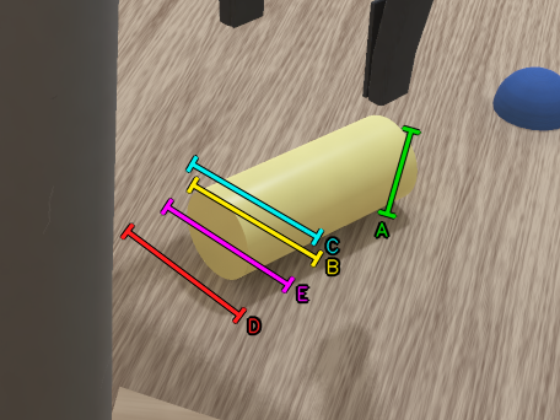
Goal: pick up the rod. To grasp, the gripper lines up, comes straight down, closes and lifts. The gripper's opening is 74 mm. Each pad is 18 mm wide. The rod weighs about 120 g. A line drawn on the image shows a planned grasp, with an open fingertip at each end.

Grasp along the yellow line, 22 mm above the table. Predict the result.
It's held firmly, and lifts cleanly.
